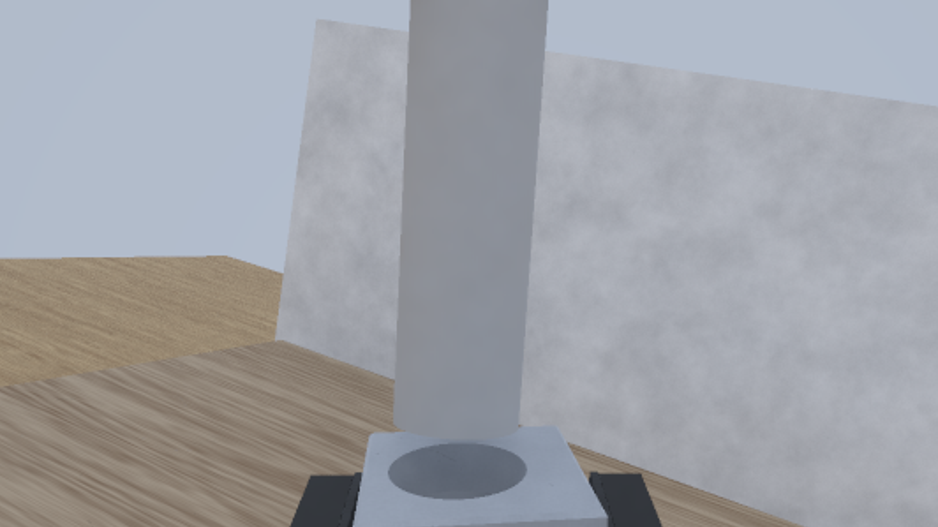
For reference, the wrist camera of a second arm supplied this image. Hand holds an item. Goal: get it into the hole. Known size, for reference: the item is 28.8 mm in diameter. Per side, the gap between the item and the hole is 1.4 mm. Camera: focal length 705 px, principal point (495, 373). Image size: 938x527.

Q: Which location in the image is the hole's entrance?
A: (457, 468)
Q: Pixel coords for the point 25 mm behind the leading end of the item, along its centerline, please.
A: (462, 315)
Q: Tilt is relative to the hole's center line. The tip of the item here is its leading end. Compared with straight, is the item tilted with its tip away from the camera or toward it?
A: It's tilted with its tip toward the camera.
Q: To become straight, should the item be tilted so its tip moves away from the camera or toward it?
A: It should be tilted so its tip moves away from the camera.
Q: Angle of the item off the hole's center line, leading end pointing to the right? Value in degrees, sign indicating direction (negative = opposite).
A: -4
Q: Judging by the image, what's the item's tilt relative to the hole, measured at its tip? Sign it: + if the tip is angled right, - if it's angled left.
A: -4°
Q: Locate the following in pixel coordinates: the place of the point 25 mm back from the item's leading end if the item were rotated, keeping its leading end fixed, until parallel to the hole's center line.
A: (453, 316)
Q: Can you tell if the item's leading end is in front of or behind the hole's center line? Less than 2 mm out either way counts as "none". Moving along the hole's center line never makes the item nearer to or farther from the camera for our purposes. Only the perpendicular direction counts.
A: Behind
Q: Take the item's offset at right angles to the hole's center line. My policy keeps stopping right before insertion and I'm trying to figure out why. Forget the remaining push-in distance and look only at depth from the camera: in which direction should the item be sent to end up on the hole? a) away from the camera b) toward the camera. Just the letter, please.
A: b
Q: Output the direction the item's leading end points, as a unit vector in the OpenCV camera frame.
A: [-0.06, 0.99, 0.16]
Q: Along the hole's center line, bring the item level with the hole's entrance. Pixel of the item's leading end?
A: (456, 461)
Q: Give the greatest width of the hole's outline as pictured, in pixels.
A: 139
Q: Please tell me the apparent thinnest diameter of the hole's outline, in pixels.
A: 56
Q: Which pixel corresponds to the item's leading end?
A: (456, 423)
